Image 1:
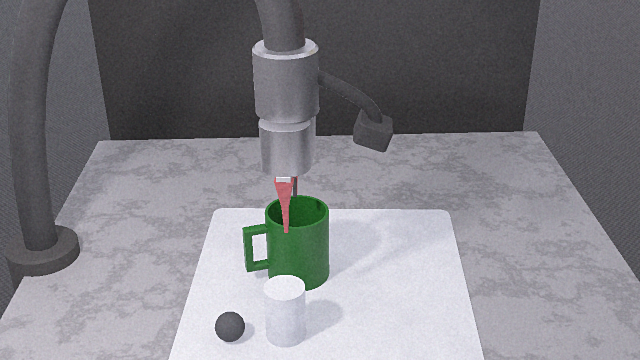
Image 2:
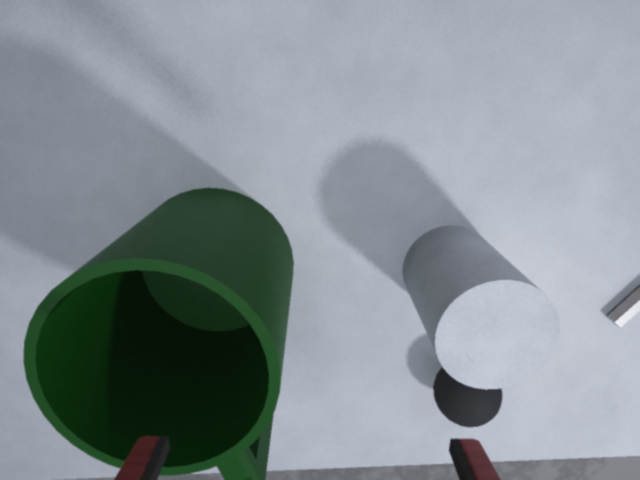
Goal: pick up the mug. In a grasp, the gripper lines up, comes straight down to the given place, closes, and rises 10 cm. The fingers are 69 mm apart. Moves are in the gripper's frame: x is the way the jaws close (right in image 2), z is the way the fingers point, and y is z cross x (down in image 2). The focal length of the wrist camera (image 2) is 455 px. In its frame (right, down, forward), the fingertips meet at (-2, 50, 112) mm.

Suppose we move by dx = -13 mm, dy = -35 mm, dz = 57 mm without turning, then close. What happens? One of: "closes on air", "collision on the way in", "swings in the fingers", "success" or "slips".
collision on the way in
